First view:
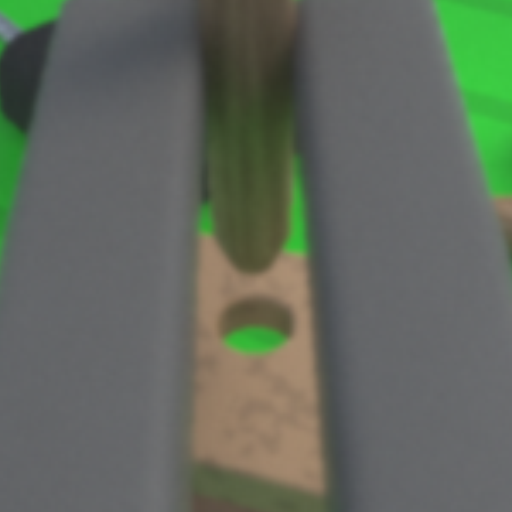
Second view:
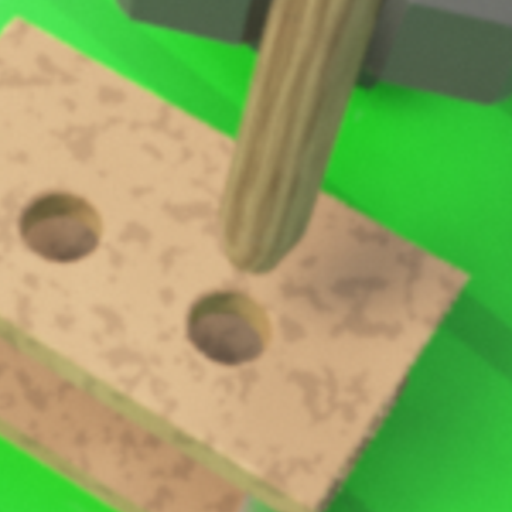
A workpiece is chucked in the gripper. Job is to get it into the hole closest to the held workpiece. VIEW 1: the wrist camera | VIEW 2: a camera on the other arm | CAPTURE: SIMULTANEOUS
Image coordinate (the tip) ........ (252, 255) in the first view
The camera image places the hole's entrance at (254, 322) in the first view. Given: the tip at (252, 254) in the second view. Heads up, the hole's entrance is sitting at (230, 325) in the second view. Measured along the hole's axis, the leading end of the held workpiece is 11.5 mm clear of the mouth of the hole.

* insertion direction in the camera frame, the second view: [-0.05, 0.39, 0.92]
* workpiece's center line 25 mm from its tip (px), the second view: (312, 48)

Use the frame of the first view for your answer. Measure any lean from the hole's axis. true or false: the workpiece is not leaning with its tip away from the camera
false

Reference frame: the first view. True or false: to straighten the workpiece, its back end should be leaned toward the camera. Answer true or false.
false

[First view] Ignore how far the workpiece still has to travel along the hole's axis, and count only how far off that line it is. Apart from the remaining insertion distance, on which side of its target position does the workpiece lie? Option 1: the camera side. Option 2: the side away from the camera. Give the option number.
1
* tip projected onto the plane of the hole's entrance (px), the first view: (254, 332)
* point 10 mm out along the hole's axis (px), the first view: (253, 255)
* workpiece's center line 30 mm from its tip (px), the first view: (248, 61)
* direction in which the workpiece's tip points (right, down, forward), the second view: [-0.10, 0.56, 0.82]
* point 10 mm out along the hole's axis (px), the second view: (245, 275)
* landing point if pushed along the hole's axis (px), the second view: (234, 312)
